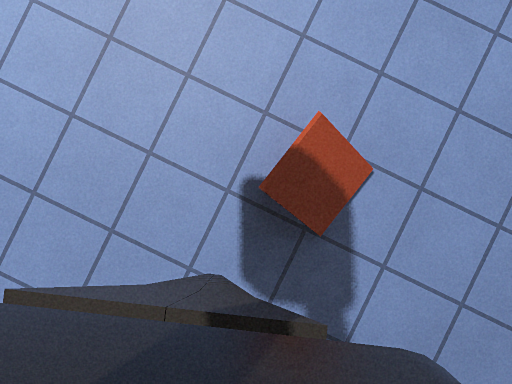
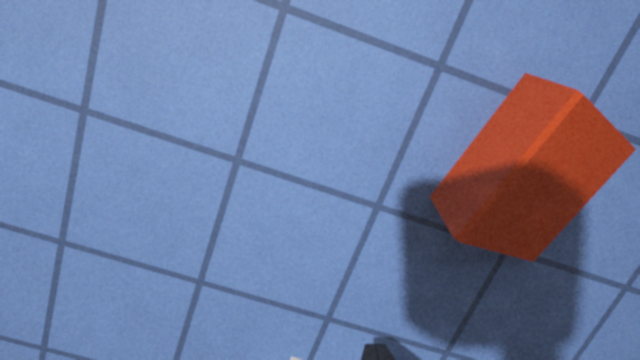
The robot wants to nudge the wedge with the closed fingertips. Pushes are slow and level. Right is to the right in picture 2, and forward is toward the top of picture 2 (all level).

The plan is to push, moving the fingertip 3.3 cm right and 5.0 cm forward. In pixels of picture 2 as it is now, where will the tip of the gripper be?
(504, 207)

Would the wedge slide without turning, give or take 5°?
Yes.

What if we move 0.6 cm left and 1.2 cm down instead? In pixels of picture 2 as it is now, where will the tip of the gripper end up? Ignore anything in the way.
(351, 330)
